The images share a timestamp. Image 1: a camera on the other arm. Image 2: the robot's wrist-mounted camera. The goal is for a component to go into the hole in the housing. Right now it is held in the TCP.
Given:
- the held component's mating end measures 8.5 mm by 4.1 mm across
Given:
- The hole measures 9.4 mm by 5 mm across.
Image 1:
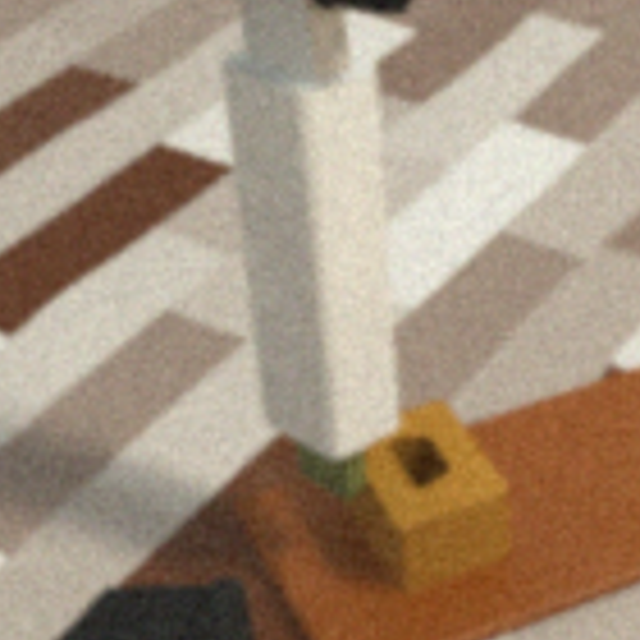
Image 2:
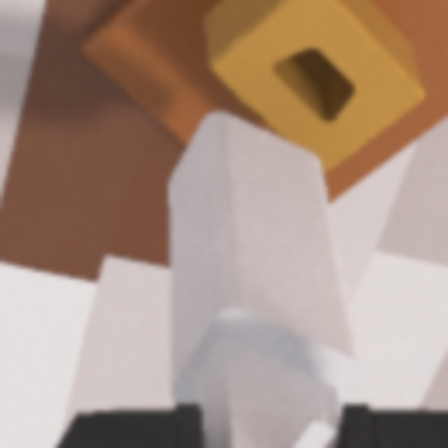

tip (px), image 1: (337, 480)
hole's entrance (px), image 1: (420, 458)
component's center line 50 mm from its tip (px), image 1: (295, 36)
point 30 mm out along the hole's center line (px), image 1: (398, 234)
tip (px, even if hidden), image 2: (241, 145)
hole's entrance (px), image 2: (317, 82)
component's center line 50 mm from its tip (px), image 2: (267, 402)
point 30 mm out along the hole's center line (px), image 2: (350, 253)
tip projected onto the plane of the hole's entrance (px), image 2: (240, 141)
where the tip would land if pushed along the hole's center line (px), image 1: (337, 486)
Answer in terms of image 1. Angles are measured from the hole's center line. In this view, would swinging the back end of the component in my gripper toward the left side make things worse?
No
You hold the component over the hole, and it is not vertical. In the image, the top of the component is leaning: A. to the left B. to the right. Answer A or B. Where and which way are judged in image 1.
B
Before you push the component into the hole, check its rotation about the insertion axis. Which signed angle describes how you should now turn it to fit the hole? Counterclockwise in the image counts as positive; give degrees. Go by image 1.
-20.2°
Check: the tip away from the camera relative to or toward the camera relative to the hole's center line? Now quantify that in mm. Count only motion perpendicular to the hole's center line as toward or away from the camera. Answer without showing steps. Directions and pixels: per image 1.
toward, 3.0 mm
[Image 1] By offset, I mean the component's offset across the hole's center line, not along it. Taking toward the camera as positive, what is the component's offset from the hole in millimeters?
3.0 mm
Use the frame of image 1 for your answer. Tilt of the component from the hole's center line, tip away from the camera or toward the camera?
toward
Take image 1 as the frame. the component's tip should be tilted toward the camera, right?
no
